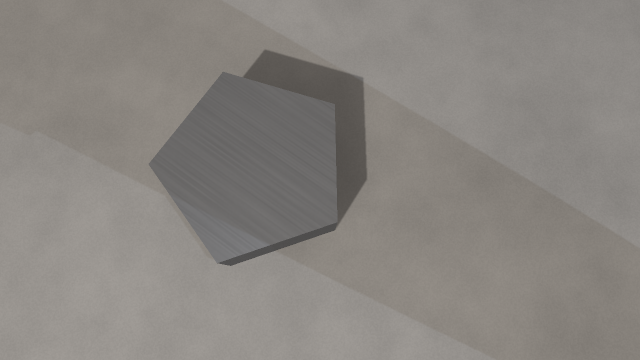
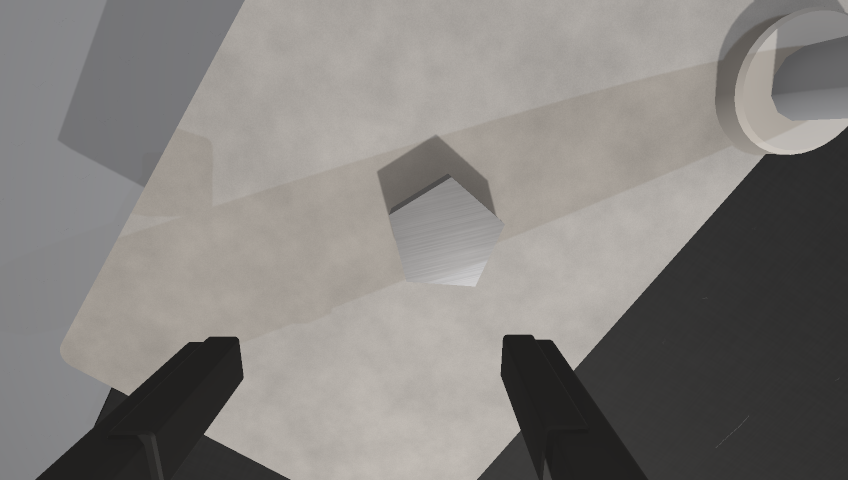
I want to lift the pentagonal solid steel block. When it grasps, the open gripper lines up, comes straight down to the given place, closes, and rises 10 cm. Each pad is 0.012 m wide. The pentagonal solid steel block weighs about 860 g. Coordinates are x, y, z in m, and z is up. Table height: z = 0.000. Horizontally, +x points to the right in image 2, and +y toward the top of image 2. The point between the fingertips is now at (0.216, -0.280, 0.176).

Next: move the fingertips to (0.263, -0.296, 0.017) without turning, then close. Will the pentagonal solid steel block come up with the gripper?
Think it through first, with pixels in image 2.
Open fingertips: (408, 255) and (516, 254)
Their height above the table: 0.017 m
Way in: a finger hits the pentagonal solid steel block at (407, 250).
Answer: No

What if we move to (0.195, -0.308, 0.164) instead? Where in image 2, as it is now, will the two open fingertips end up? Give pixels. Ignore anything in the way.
(205, 413) and (429, 410)

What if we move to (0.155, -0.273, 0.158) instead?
(78, 313) and (310, 312)

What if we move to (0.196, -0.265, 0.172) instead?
(174, 307) and (435, 305)

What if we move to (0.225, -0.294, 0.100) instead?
(330, 300) and (485, 299)

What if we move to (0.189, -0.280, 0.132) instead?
(220, 299) and (410, 298)

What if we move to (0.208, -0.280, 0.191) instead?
(185, 388) and (480, 385)
